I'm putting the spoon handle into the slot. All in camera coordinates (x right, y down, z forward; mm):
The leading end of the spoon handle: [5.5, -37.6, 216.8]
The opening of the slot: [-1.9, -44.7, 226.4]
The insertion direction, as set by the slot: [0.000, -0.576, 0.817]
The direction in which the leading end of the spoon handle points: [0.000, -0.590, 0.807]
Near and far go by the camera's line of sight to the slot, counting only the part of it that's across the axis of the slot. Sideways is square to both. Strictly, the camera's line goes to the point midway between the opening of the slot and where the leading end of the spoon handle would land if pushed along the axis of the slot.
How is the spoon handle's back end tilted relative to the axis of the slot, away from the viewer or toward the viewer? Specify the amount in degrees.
away, 1 degree
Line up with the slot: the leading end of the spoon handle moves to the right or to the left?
left
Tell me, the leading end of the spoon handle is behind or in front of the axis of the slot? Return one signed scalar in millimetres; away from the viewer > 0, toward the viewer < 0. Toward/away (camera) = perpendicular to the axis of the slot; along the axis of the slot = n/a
0.5
